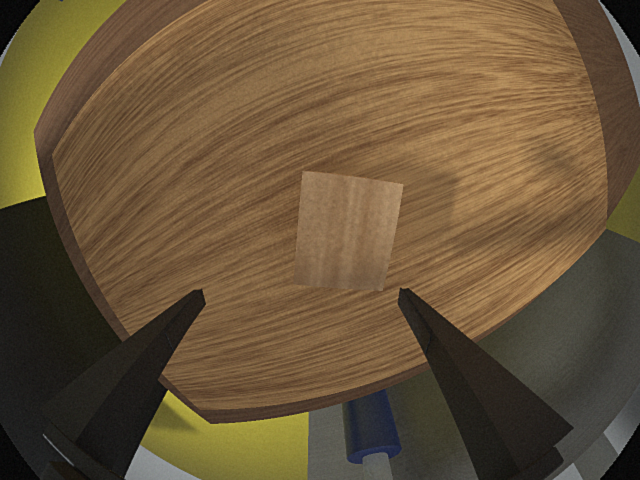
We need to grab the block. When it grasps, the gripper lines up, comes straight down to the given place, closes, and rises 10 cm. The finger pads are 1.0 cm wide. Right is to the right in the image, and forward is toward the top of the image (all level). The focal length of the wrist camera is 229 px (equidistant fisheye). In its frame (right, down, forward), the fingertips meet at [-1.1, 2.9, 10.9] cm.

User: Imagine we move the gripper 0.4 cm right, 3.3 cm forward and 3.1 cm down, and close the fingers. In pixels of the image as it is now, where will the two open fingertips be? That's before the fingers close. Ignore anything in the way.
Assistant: [223, 222] and [394, 219]

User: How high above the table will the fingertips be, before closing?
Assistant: 1.8 cm

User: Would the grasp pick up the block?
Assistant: Yes

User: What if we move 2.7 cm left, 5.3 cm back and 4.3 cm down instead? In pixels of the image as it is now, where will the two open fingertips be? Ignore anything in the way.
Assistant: [211, 322] and [335, 326]

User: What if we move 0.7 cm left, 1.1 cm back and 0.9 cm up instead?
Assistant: [190, 321] and [386, 324]

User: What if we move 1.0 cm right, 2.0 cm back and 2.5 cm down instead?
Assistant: [240, 304] and [396, 301]

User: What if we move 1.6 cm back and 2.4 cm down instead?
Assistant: [224, 298] and [382, 297]

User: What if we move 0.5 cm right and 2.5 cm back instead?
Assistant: [221, 333] and [398, 332]

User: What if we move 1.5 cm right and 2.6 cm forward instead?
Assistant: [221, 250] and [433, 246]
